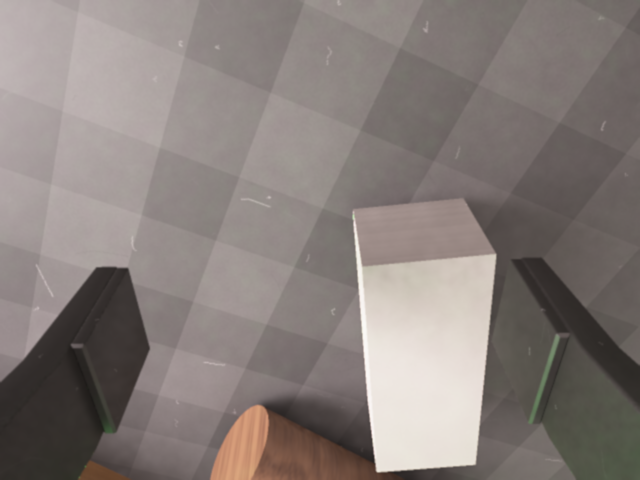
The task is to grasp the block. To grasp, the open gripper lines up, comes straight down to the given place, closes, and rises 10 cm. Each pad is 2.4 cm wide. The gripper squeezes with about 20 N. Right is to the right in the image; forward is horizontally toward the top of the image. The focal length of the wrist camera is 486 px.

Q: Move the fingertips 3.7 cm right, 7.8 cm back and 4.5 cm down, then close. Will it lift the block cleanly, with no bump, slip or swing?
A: Yes
